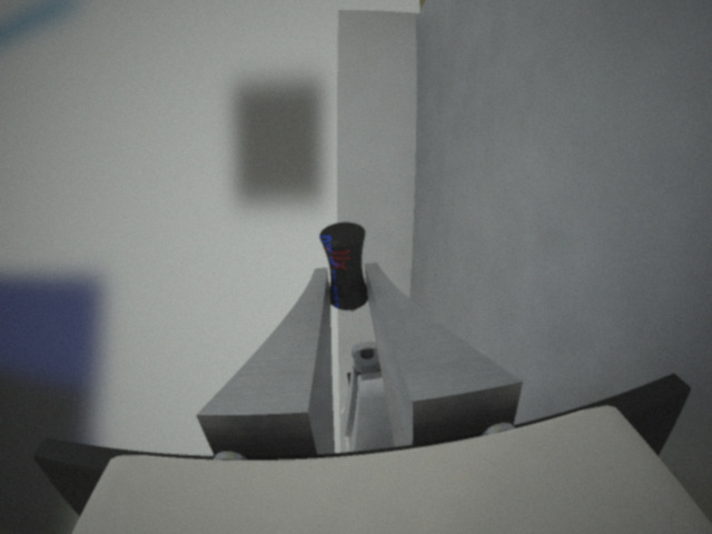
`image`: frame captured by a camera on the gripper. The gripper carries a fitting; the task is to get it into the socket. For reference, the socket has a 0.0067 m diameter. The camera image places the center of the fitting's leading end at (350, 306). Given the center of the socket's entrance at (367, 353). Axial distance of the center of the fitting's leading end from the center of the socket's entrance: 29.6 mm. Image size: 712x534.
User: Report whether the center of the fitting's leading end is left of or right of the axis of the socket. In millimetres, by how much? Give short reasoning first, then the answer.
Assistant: Tip at (350, 306), socket at (367, 353)
Gap along the axis ≈ 29.6 mm
Pushed straight in, it lands at (355, 355)
Its miss has a component of 12.5 px left
Scale that way ≈ 2.36 px/mm
Offset = 12.5 / 2.36 = 5.3 mm
Final answer: left, 5.3 mm
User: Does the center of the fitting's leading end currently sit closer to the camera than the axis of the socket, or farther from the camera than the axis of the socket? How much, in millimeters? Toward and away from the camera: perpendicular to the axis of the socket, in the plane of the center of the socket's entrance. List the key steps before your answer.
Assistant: Tip at (350, 306), socket at (367, 353)
Gap along the axis ≈ 29.6 mm
Pushed straight in, it lands at (355, 355)
Its miss has a component of 1.4 px closer to the camera
Scale that way ≈ 1.85 px/mm
Offset = 1.4 / 1.85 = 0.8 mm
Final answer: closer, 0.8 mm
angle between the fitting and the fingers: 73°
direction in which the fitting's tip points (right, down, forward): [0.07, 0.79, 0.60]
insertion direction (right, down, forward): [0.06, 0.78, 0.63]
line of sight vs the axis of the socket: 38°
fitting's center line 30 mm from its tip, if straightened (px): (343, 239)
